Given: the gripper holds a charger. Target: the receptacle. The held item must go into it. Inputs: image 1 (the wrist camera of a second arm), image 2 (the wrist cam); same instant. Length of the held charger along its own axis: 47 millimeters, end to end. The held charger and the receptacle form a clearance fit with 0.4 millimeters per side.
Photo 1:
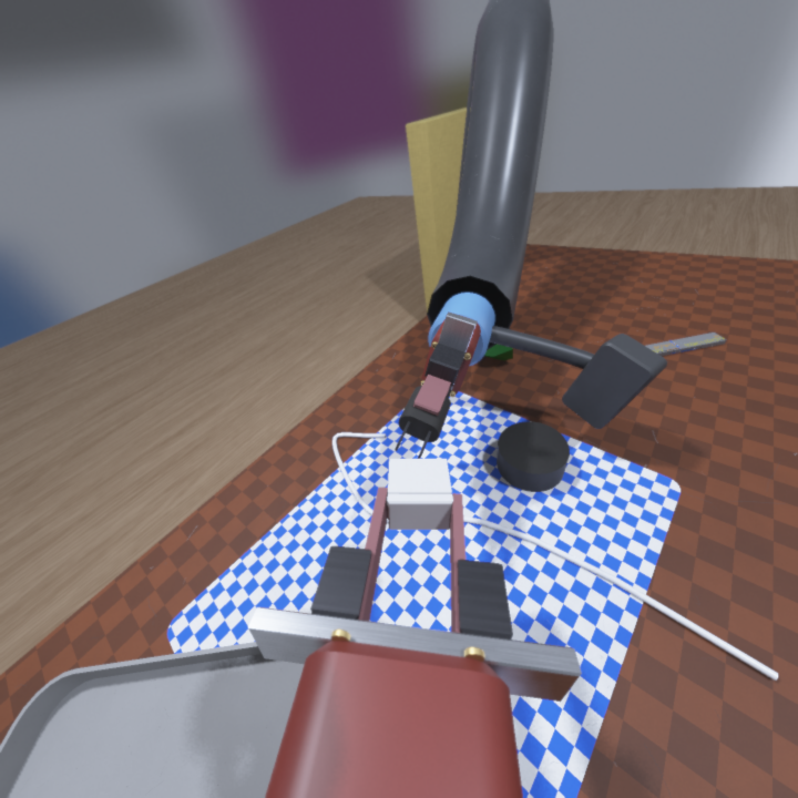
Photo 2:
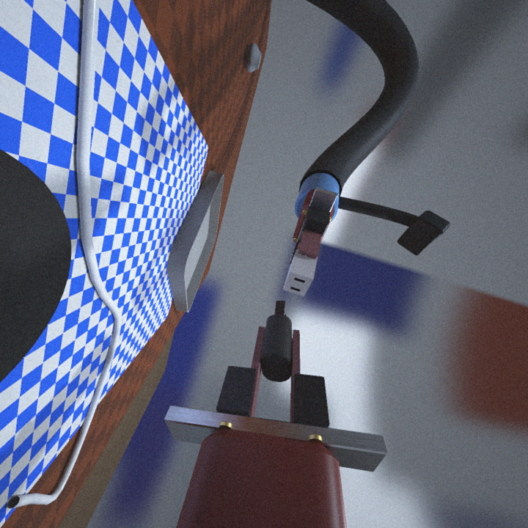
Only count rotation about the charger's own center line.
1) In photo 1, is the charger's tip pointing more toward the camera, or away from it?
toward

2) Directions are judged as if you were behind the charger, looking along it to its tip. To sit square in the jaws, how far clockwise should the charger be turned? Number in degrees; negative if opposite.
5

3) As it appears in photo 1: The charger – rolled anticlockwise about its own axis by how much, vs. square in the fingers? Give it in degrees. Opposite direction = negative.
-5
